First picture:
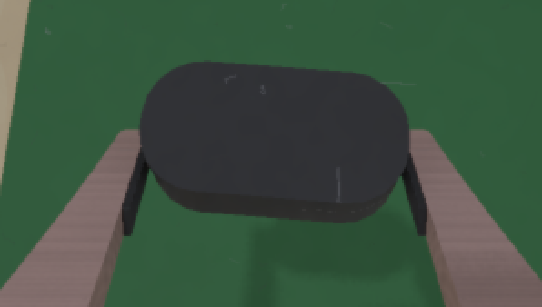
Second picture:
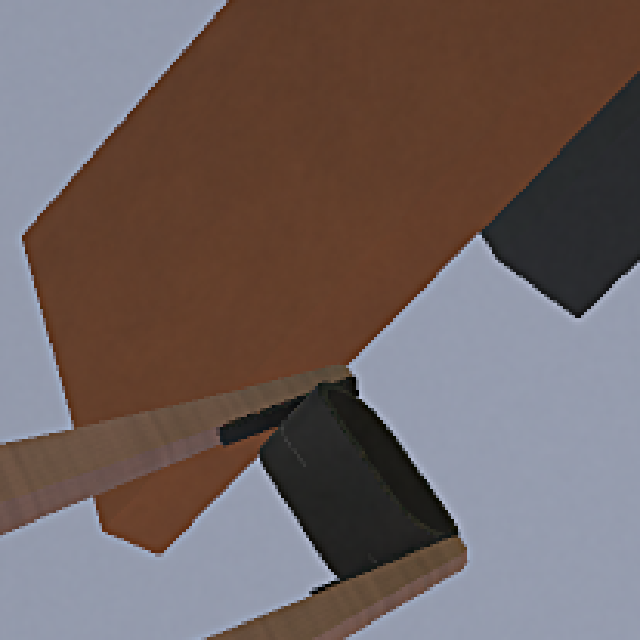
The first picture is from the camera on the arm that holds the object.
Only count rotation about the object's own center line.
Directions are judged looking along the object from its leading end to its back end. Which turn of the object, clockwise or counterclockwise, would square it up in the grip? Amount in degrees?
clockwise, 5°
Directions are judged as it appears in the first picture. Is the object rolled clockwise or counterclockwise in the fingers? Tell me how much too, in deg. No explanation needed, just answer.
clockwise, 5°
